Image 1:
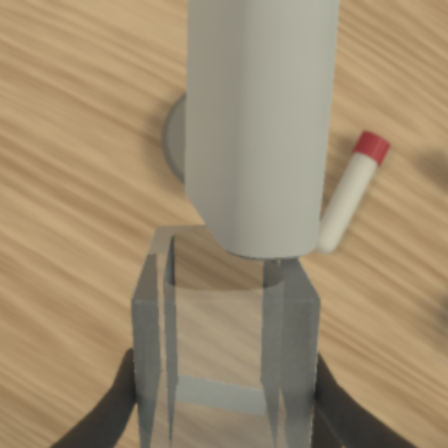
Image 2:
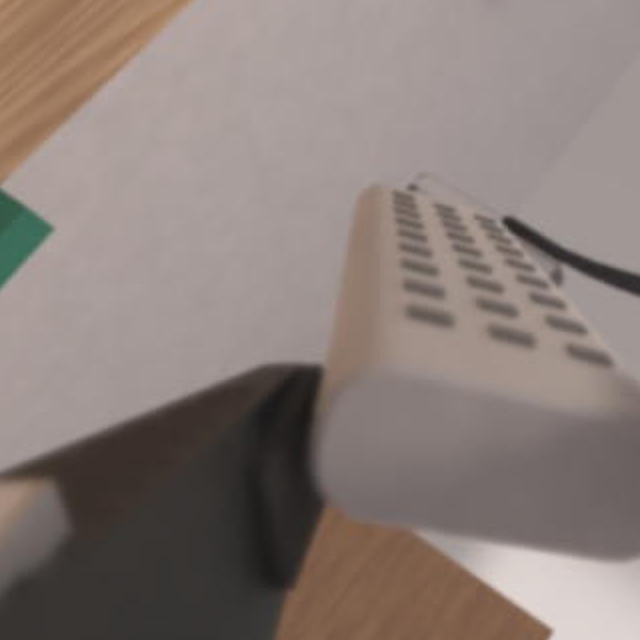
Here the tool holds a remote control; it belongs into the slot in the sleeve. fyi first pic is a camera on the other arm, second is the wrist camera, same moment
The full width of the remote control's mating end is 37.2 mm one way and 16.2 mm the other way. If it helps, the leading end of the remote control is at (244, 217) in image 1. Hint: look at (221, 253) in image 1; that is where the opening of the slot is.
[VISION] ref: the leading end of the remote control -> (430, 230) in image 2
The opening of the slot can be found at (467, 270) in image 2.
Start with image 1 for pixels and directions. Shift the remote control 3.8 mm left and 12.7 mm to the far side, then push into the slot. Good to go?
No. That move goes the wrong way. Swing the remote control's back end 3 degrees left and 10 degrees to the far side, pivoting on its tip. Turn it 13 degrees clockwise, as seen from its back end. Move the remote control 3.8 mm left and 12.7 mm to the near side. Then guide it straight in.
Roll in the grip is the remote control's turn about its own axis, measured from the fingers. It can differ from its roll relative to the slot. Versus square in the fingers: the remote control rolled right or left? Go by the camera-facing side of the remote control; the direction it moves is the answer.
Left
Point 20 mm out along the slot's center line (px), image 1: (220, 126)
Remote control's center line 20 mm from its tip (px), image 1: (250, 106)
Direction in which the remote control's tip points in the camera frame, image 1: [-0.02, 0.84, 0.55]
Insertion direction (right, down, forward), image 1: [0.02, 0.92, 0.40]
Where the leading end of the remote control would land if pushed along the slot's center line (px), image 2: (431, 229)
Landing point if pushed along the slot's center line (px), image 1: (244, 235)
